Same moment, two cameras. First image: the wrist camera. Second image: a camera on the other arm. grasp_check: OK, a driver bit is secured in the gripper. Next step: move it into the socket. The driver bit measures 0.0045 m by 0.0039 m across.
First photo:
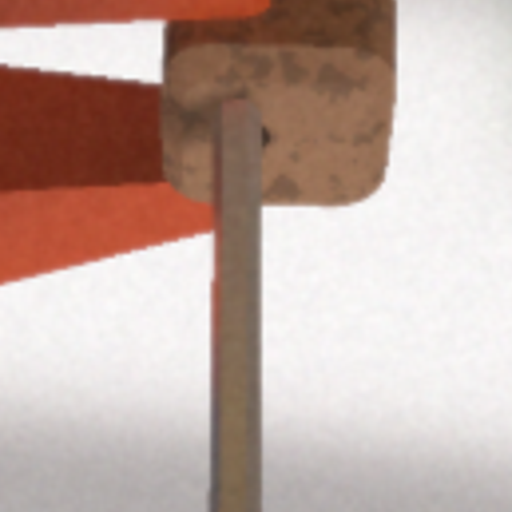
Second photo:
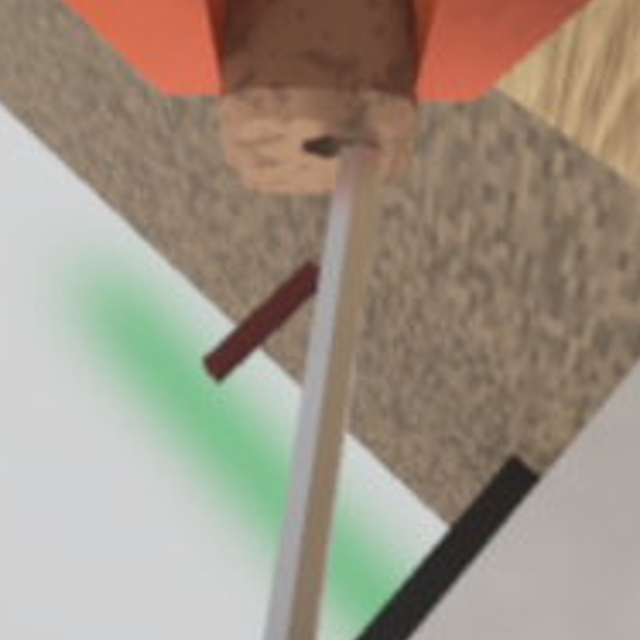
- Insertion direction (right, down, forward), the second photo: [0.01, -0.87, 0.50]
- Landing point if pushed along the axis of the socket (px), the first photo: x=237, y=108
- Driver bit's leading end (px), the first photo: x=237, y=113
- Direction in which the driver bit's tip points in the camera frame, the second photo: [0.13, -0.87, 0.47]
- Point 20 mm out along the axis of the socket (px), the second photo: x=323, y=357
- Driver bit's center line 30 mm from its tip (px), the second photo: x=313, y=484
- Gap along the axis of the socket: 0.6 mm
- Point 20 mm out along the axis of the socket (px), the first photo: x=237, y=307
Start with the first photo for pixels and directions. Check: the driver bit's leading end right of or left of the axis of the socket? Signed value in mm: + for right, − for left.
-0.6
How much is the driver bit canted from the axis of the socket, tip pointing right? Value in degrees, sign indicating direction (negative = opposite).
-1
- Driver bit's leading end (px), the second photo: x=362, y=151
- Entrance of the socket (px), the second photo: x=328, y=146
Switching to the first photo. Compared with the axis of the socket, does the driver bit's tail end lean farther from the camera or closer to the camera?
Farther
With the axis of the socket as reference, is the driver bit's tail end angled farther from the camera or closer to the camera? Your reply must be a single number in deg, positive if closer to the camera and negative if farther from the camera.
-7
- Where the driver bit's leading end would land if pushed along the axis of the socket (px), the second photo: x=362, y=145
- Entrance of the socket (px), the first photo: x=243, y=137
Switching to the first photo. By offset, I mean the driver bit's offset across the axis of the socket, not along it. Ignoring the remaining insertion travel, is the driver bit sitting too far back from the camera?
No.
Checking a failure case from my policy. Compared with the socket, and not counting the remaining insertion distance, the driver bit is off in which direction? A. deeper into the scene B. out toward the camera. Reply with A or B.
B
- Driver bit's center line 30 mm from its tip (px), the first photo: x=236, y=407
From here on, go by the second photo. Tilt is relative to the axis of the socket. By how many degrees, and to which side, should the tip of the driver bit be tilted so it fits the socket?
7° to the left
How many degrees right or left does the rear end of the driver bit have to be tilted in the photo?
7° right.
